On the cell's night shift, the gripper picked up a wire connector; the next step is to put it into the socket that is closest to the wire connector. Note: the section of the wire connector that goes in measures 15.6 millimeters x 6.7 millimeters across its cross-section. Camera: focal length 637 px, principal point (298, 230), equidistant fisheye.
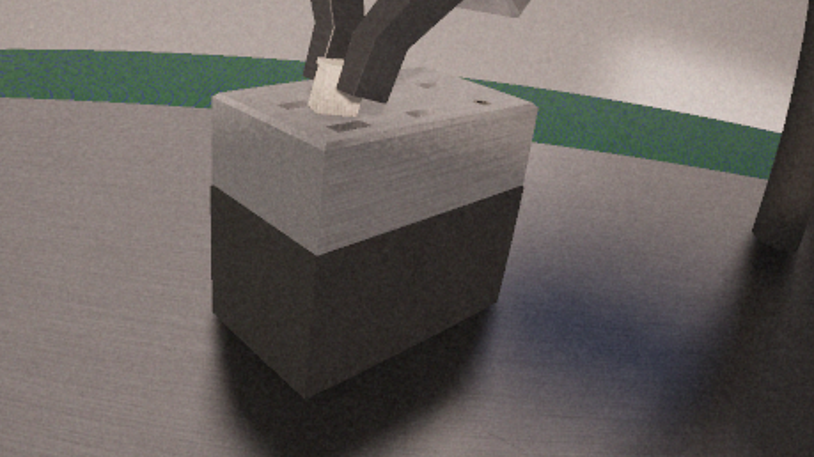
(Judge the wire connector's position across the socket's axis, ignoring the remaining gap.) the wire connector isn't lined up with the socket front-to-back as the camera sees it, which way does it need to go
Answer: back, away from the camera
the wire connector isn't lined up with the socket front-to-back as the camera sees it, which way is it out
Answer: forward, toward the camera
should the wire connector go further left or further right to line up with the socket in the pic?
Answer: further right
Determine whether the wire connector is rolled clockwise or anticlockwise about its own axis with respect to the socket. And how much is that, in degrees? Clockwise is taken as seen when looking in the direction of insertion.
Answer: Clockwise, 14 degrees
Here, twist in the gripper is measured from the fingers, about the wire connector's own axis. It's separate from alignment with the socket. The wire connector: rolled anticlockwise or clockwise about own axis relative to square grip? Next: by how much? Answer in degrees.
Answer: Clockwise, 9 degrees
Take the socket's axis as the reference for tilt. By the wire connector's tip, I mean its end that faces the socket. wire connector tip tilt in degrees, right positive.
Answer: -11
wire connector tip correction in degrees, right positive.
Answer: 11
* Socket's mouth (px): (349, 126)
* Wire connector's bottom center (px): (332, 111)
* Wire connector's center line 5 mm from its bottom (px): (335, 98)
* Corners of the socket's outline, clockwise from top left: (325, 126), (359, 120), (373, 125), (338, 132)
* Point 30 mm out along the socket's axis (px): (356, 42)
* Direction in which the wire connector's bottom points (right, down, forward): [-0.24, 0.84, 0.49]
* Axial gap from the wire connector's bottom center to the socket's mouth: 0.68 cm
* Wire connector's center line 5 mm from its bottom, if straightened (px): (333, 97)
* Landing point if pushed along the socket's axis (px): (330, 130)
